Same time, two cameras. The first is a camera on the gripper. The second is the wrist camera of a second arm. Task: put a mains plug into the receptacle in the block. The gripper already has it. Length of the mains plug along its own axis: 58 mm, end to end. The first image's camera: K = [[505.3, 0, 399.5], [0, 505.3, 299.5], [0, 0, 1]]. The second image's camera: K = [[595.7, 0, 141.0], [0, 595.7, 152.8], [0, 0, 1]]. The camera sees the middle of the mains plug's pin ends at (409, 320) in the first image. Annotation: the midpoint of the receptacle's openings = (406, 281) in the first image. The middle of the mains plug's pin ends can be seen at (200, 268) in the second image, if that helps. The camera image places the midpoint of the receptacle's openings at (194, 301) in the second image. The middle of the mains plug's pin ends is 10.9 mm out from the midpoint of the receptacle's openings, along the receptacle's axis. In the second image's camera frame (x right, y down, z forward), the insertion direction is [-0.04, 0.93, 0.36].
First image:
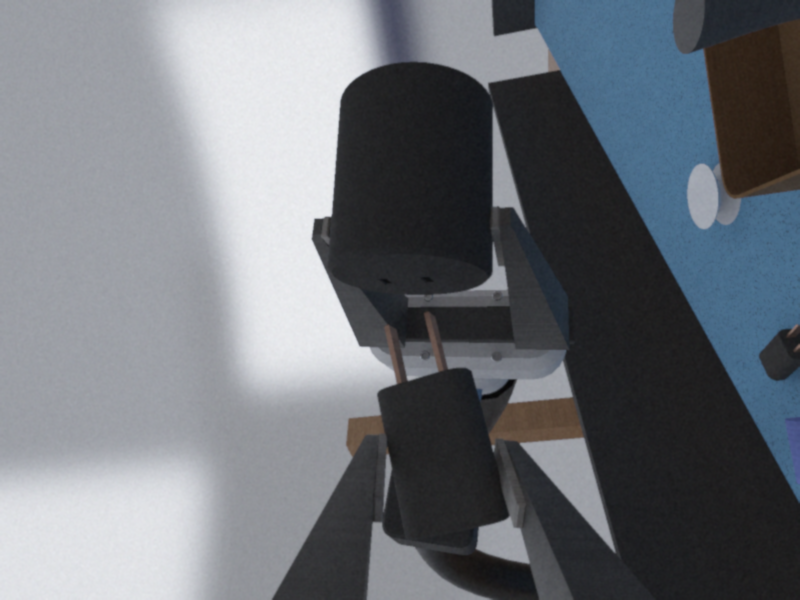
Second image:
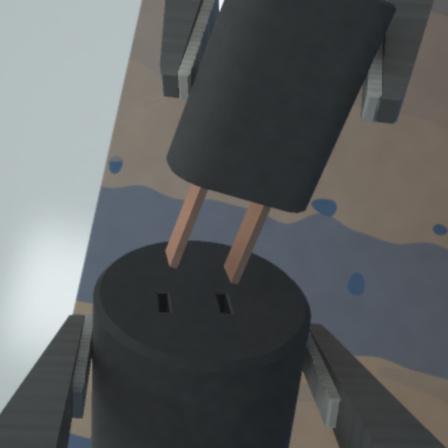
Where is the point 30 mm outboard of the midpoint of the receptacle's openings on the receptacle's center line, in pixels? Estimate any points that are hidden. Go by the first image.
(402, 384)

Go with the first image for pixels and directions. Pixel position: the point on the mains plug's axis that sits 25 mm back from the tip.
(428, 403)

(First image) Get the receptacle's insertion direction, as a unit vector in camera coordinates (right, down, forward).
[0.04, -0.98, 0.21]

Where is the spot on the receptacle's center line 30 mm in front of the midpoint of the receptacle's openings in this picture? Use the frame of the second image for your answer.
(205, 171)

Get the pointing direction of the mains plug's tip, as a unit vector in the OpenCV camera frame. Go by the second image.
[-0.32, 0.90, 0.28]

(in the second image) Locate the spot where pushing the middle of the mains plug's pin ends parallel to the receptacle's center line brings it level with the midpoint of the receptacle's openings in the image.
(196, 314)

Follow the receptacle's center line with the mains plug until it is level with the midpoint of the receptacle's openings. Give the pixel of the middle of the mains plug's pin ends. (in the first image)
(410, 284)

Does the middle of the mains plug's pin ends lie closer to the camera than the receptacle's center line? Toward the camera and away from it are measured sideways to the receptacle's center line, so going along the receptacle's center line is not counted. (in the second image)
Yes

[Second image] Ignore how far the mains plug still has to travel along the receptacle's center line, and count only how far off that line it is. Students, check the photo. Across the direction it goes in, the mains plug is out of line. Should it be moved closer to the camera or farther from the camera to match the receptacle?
Farther

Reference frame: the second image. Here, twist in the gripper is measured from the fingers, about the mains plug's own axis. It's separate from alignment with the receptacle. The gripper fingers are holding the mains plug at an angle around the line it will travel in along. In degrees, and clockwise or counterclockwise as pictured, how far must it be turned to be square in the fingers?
22 degrees, clockwise

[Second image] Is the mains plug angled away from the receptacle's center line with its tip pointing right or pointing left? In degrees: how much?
16° left

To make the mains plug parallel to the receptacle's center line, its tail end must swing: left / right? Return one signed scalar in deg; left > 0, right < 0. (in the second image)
16

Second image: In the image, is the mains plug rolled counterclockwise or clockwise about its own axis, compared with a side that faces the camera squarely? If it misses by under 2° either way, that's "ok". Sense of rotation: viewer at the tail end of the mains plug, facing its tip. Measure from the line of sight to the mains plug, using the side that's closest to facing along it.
Counterclockwise

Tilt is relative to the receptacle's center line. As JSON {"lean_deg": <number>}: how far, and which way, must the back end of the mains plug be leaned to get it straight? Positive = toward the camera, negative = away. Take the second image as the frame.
{"lean_deg": 6}

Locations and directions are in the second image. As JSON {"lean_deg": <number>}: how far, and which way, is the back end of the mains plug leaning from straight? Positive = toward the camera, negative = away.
{"lean_deg": -6}

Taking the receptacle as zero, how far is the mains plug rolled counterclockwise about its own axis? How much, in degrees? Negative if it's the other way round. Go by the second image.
2
